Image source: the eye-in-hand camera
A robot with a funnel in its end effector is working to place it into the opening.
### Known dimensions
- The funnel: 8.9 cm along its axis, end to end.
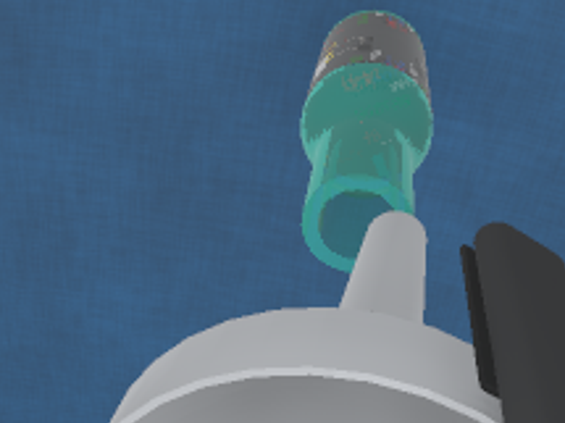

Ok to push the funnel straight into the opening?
Not yet. Swing the funnel's back end 4.9° to the right and 4.3° further from the camera, pivoting on its tip. Move the funnel 7.6 mm to the left and 1.8 mm nearer to the camera. Then slide it straight in.

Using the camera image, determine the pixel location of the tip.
[396, 238]

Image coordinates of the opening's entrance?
[358, 225]

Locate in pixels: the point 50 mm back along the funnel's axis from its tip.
[368, 382]

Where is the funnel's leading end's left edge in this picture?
[366, 236]

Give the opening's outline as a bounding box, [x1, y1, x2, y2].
[317, 189, 398, 259]

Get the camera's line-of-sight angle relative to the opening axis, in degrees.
27.9°

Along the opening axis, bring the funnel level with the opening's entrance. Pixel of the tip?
[396, 234]

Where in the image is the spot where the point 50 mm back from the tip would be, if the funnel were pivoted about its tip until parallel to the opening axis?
[396, 405]
